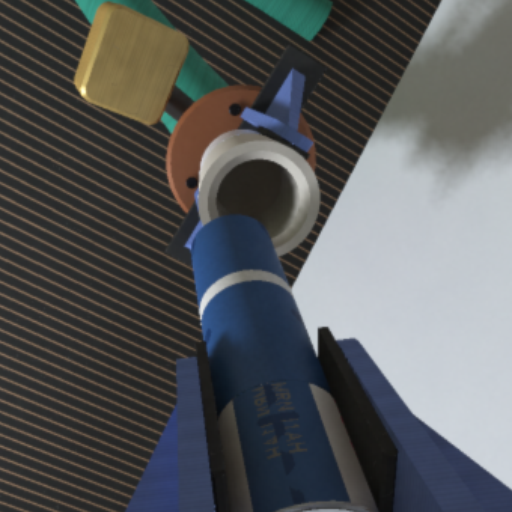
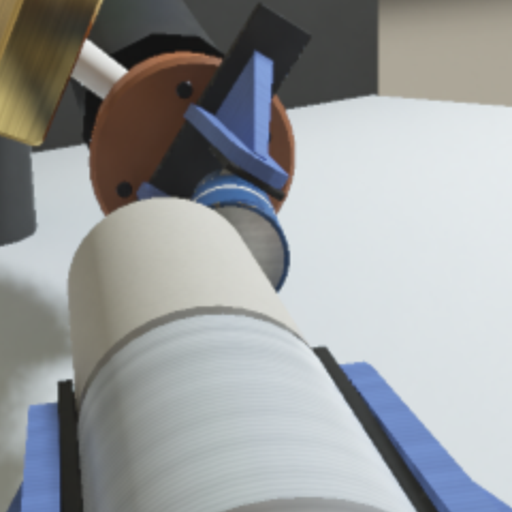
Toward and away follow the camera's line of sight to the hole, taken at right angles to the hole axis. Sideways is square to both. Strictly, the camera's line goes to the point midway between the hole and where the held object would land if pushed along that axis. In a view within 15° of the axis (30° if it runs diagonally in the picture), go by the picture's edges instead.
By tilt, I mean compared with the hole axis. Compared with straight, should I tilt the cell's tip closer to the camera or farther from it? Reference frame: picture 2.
Farther from the camera.
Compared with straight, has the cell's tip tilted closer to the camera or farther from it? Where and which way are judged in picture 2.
Closer to the camera.
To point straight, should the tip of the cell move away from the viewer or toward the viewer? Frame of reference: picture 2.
away
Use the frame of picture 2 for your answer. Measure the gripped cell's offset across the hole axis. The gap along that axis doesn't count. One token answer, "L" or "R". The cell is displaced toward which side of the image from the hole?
R
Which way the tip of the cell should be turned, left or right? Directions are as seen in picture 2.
It should be turned to the right.
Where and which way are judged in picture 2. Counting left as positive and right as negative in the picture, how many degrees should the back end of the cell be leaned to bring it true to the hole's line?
7°
